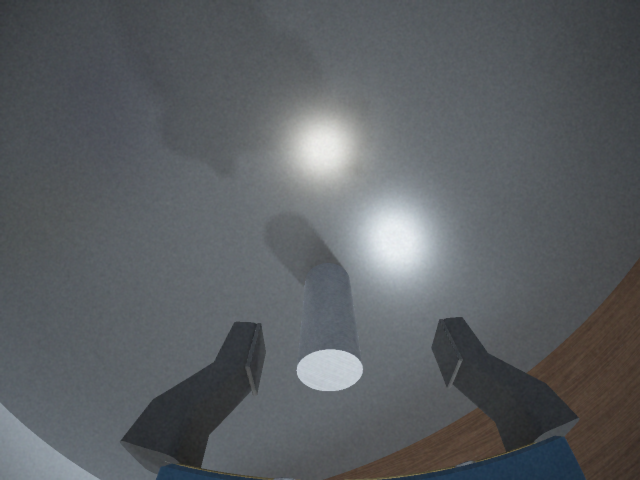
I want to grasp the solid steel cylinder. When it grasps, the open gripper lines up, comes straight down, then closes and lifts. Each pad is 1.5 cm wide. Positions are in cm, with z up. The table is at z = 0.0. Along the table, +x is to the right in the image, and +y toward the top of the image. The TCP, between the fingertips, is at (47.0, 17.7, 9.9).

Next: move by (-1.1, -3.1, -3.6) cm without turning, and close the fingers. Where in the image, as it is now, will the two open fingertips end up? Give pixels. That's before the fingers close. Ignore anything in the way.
(261, 335) and (382, 334)

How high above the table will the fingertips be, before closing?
6.4 cm

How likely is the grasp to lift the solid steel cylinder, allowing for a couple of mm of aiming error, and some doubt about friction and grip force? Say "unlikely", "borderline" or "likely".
likely
